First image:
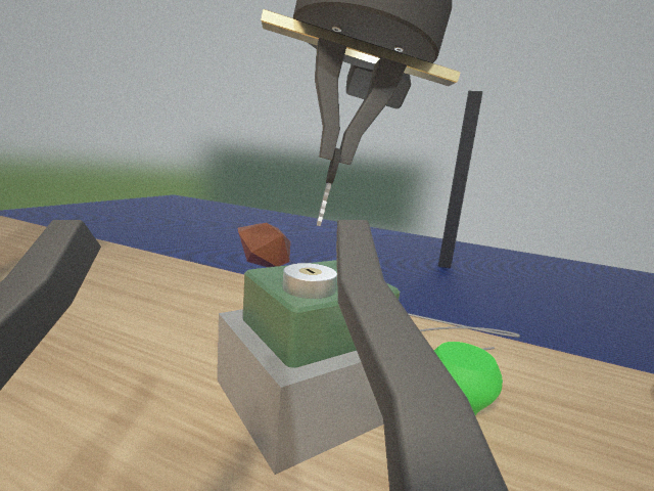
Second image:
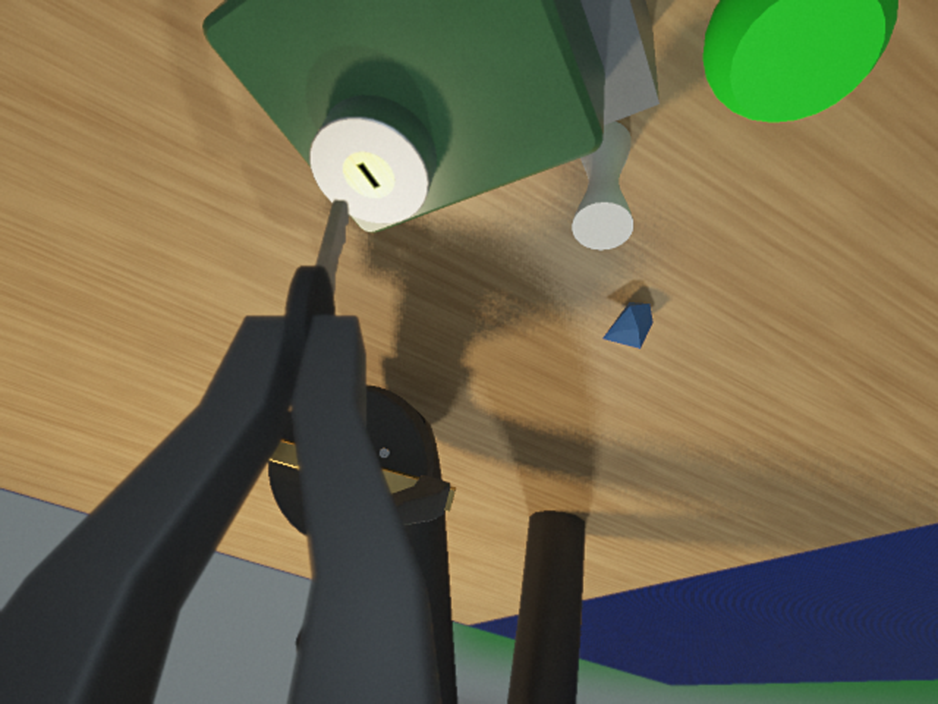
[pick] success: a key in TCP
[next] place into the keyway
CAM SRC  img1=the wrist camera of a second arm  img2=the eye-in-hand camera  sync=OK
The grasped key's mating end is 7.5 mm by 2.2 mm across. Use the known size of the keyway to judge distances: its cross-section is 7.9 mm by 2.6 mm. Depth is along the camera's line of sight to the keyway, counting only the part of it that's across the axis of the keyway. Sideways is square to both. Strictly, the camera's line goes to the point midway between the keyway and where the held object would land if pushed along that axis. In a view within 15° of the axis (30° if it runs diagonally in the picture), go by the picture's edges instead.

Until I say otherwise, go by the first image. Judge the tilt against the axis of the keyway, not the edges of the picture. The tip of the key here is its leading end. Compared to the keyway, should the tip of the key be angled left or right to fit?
Right.
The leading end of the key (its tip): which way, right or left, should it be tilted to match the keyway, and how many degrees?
Right, 9.1°
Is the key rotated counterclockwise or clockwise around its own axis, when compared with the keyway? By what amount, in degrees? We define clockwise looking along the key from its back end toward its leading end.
30.5 deg clockwise
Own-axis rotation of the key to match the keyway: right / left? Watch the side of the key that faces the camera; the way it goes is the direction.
right
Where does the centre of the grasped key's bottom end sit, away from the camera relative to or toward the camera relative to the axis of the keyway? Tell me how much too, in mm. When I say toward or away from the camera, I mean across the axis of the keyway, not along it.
10 mm away
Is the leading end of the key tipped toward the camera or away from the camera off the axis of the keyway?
toward
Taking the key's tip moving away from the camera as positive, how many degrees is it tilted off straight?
-3.9°
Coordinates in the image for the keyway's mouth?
[310, 271]
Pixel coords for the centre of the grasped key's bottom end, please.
[318, 225]
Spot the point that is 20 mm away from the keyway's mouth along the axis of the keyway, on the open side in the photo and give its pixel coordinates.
[313, 237]
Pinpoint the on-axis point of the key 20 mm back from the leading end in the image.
[326, 192]
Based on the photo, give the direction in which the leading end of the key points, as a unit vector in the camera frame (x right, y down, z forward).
[-0.25, 0.95, 0.17]
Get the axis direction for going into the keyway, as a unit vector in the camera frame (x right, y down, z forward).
[-0.09, 0.97, 0.24]
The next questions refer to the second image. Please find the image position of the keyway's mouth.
[368, 175]
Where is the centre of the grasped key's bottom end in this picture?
[343, 206]
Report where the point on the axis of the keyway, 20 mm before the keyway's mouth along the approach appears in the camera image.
[345, 226]
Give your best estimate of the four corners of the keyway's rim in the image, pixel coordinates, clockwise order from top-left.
[355, 164], [363, 161], [381, 186], [374, 189]
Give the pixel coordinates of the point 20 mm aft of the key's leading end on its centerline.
[328, 268]
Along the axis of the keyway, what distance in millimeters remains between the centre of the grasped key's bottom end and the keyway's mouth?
25 mm
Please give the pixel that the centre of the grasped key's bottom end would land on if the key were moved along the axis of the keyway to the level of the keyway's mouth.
[375, 140]
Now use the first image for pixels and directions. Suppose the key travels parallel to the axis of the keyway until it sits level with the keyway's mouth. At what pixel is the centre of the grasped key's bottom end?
[314, 266]
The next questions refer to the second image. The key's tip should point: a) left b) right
b
